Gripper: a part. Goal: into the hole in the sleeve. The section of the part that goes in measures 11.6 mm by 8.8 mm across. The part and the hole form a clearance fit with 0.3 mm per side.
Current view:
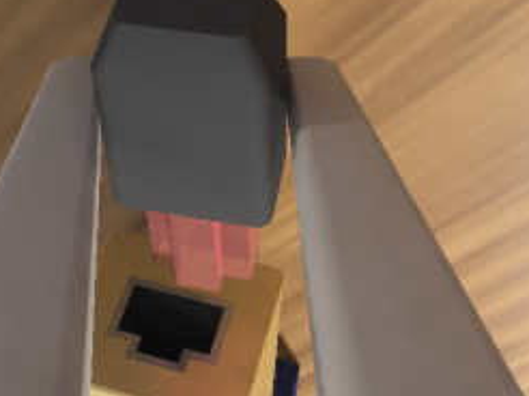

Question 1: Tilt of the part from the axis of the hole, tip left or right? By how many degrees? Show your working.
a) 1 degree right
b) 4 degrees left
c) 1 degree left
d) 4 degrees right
Tip at (208, 249)
30 mm back along its center line: (194, 85)
If it were straight, that would be at (212, 69)
The difference has a component of 18.7 px left
At about 9.77 px/mm, that's 18.7 / 9.77 = 1.9 mm
Its back end leans asin(1.9 / 30) = 4° that way, so its tip points right
=> d
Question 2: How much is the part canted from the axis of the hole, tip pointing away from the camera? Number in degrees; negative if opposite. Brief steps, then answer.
If it were straight, the part would be seen about 37° from end-on
It's seen about 33° from end-on
Its back end leans 37 - 33 = 4° closer to the camera, so its tip points farther from the camera
=> 4
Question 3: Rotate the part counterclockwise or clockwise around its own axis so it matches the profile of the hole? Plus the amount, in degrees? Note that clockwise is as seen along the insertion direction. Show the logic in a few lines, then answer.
Across its tip, its midline runs from (161, 242) to (255, 257)
Matched to the hole, that would run from (162, 239) to (255, 260)
So it's rolled about 4° counterclockwise
=> 4 degrees clockwise
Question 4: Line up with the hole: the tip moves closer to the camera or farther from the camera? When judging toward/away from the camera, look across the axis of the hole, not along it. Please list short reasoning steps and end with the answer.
Tip at (208, 249), hole at (171, 318)
Gap along the axis ≈ 12.1 mm
Pushed straight in, it lands at (206, 309)
Its miss has a component of 10.1 px farther from the camera
Scale that way ≈ 6.83 px/mm
Offset = 10.1 / 6.83 = 1.5 mm
=> closer
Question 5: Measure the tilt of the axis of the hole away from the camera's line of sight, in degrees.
34
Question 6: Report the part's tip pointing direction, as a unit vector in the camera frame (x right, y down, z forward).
[0.06, 0.71, 0.70]
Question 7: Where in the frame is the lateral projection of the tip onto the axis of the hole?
(170, 259)
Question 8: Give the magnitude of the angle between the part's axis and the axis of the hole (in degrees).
6
